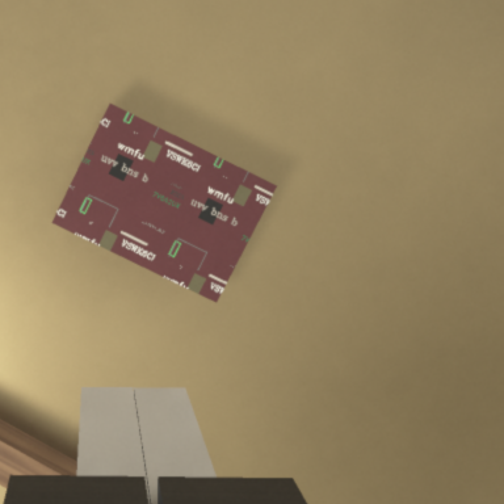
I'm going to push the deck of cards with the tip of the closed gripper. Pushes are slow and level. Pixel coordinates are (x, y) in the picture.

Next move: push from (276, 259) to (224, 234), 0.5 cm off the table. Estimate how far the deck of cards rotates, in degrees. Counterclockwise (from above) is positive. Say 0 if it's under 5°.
0
